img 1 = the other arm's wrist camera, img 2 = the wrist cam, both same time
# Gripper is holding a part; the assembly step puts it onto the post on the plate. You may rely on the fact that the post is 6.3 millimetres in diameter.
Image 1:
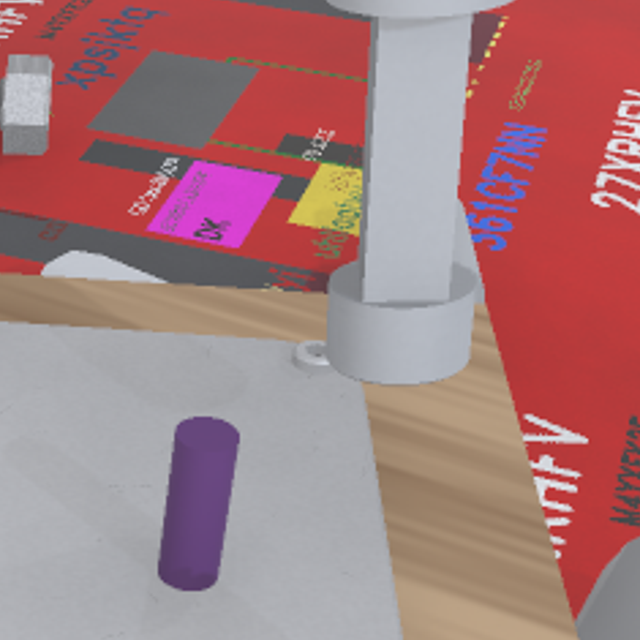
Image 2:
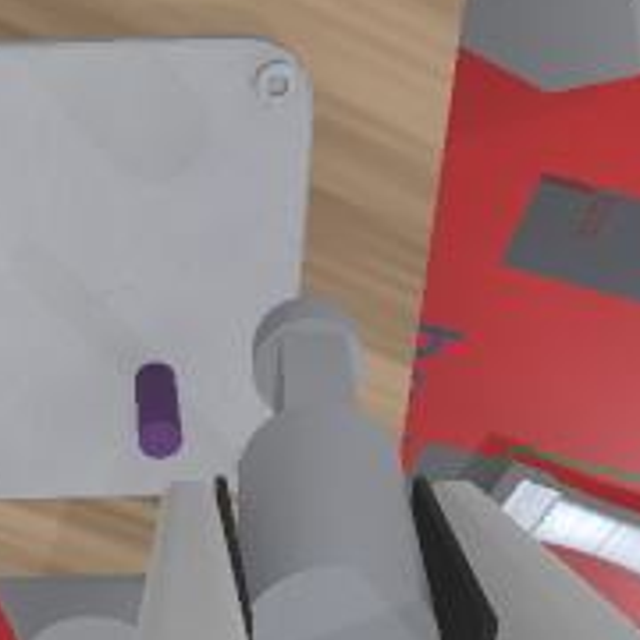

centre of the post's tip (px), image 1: (207, 433)
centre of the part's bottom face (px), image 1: (396, 357)
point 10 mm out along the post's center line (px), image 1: (220, 343)
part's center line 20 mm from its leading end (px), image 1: (409, 165)
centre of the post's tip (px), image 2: (160, 440)
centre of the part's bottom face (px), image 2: (306, 346)
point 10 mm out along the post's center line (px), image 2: (163, 480)
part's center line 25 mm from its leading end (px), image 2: (314, 428)
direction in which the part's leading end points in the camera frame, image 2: [0.10, -0.51, 0.85]
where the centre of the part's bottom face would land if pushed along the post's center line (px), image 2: (305, 341)
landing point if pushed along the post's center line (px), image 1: (394, 367)
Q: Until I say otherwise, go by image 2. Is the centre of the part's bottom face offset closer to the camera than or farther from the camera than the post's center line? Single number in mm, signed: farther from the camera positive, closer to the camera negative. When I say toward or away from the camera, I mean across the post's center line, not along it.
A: -11.3
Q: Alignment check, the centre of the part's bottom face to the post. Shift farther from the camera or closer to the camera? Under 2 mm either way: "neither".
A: farther
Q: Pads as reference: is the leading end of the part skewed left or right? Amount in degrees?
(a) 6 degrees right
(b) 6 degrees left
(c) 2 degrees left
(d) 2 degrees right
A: a
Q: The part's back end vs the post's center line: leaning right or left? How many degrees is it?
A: 5 degrees left
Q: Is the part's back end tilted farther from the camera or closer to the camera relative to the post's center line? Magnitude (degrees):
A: 7 degrees closer
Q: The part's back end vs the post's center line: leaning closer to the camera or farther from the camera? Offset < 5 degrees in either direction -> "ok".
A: closer
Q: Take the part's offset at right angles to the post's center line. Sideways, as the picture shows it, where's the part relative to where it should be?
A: Too far right
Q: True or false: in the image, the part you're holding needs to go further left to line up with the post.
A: True
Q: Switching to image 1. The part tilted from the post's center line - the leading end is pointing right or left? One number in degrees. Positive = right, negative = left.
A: 7
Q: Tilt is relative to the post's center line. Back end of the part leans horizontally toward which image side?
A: Left
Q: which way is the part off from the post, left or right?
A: right
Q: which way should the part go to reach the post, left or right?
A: left
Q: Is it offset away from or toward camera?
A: Away
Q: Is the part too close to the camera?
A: No.
